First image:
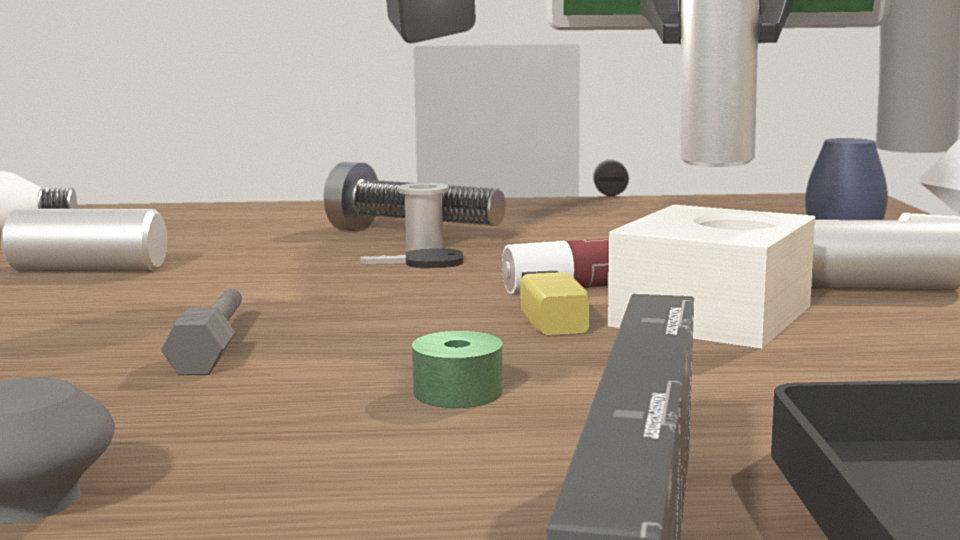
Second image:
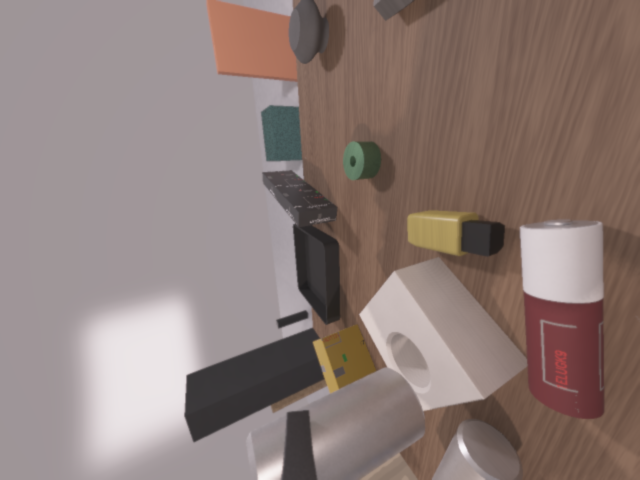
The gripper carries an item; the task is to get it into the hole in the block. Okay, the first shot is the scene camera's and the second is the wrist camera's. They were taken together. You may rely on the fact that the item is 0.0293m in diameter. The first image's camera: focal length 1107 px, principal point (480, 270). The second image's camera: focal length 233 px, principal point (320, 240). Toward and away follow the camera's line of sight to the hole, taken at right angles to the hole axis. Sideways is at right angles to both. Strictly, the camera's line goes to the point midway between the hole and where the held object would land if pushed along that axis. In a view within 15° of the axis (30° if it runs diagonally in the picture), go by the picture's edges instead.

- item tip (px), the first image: (717, 162)
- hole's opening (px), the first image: (737, 221)
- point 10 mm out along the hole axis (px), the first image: (738, 196)
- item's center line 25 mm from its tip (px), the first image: (718, 99)
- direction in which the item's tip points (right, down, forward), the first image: [0.04, 0.97, 0.25]
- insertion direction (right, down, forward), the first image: [0.01, 0.97, 0.23]
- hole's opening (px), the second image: (406, 361)
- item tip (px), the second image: (402, 398)
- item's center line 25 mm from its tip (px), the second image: (358, 423)
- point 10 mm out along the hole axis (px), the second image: (393, 368)
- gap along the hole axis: 20.9 mm
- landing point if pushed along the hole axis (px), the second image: (433, 380)
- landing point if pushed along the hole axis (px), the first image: (715, 213)
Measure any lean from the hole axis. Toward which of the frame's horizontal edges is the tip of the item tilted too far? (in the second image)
Toward the bottom edge
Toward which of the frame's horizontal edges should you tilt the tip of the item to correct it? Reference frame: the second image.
Toward the top edge
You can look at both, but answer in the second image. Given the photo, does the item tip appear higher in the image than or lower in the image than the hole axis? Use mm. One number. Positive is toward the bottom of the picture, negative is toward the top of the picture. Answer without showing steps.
13.3
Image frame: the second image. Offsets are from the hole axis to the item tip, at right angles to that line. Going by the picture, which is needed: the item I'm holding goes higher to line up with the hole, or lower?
higher
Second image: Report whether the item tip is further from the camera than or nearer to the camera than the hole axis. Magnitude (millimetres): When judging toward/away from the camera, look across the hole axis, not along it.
12.7 mm nearer
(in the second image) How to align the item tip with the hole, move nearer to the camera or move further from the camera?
further
